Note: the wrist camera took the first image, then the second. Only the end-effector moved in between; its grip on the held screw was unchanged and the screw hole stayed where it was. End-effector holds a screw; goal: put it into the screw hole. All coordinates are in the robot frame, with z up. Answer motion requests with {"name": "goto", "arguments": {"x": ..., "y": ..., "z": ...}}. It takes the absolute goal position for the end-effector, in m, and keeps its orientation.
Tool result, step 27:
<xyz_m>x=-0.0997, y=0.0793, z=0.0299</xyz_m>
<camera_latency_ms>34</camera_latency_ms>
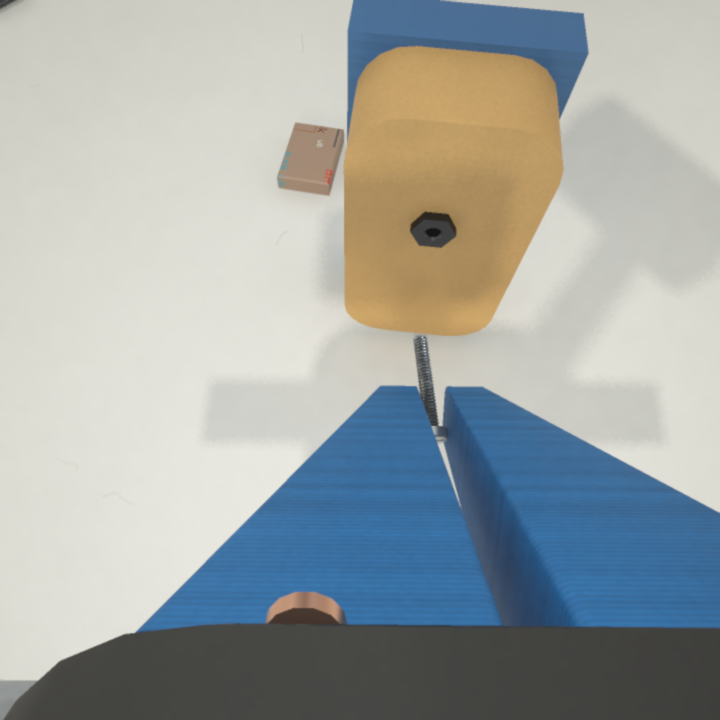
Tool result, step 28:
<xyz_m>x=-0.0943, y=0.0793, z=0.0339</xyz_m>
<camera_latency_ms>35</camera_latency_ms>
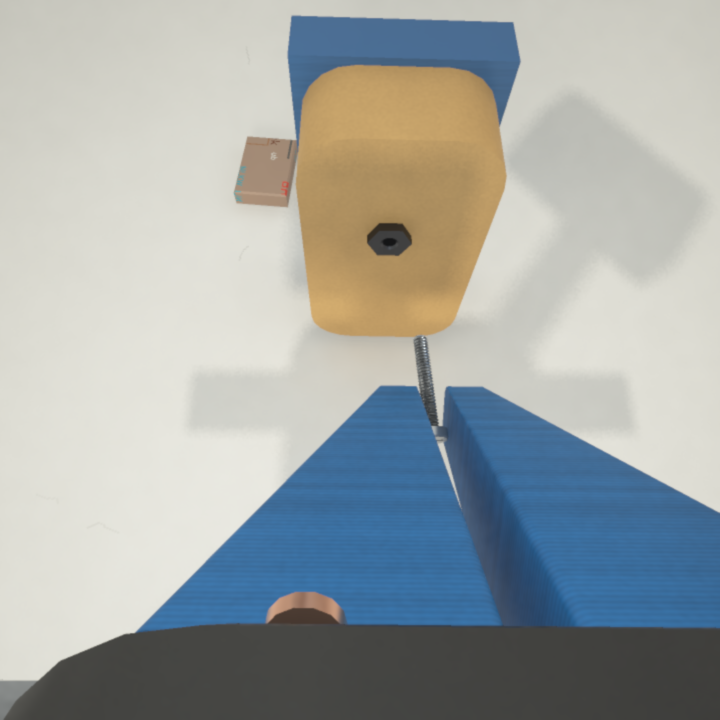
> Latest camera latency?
35 ms
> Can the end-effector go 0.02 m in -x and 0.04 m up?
{"name": "goto", "arguments": {"x": -0.1143, "y": 0.0793, "z": 0.0739}}
